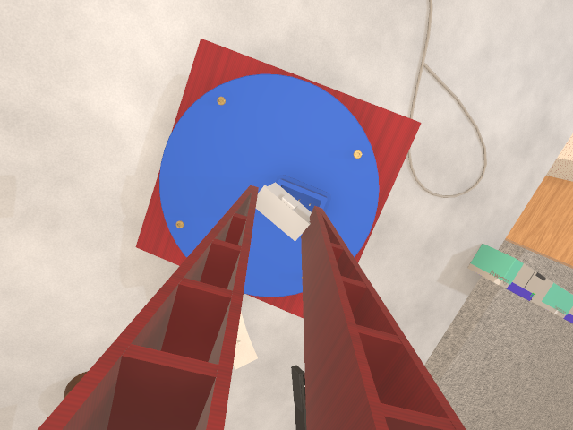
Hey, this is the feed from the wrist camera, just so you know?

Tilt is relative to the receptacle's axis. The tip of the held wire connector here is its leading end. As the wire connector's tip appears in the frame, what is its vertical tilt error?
Tip tilted up
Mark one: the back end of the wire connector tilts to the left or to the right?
left
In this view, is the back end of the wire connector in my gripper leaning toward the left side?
Yes
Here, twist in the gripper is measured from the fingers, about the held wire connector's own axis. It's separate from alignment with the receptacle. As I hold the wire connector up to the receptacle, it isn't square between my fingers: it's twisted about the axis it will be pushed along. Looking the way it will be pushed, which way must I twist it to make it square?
Counterclockwise
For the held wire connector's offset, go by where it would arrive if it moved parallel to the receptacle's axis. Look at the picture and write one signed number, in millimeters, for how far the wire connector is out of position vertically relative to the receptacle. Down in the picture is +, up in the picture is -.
-1.2 mm
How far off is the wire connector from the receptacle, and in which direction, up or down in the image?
1.2 mm up
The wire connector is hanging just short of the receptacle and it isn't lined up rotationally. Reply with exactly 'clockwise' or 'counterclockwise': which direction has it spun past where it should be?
clockwise
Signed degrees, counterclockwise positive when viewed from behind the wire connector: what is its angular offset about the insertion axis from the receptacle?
-18
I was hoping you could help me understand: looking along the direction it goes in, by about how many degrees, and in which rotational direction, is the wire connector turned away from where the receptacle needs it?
18° clockwise
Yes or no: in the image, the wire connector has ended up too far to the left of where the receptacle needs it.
Yes
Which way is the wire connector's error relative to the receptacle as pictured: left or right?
Left
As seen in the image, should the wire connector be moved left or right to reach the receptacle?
Right
